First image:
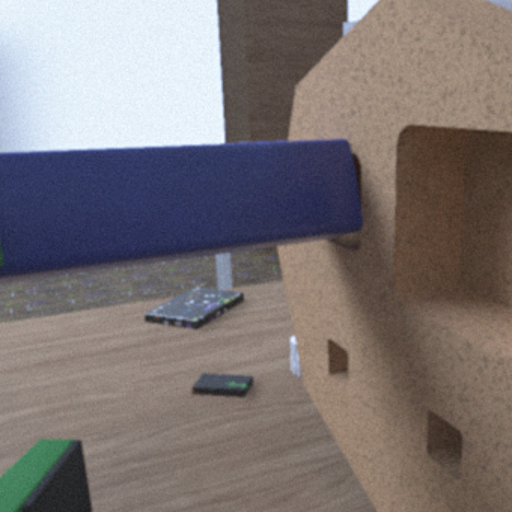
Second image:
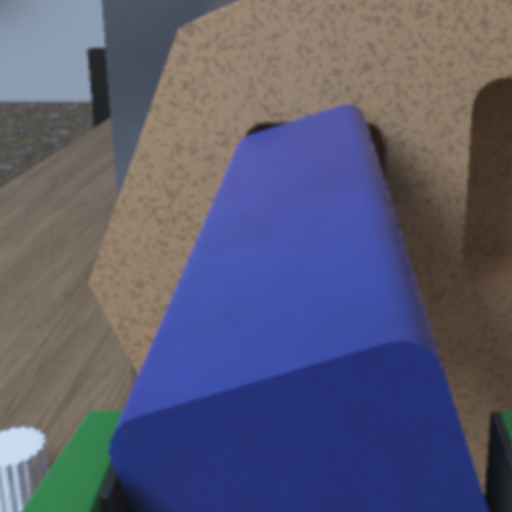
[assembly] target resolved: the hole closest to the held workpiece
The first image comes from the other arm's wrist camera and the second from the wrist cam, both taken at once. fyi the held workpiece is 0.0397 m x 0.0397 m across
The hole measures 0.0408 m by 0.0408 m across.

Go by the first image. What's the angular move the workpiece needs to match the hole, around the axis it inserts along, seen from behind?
18 degrees clockwise

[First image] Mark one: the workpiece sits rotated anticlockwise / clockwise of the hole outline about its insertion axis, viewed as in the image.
anticlockwise

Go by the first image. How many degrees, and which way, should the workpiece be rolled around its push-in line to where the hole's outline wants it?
18° clockwise.

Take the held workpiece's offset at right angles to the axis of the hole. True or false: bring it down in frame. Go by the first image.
True

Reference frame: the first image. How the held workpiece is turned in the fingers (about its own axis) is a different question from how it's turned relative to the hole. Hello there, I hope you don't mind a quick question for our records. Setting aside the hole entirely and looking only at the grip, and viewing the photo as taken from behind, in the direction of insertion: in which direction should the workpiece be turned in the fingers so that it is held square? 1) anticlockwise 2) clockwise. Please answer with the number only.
2
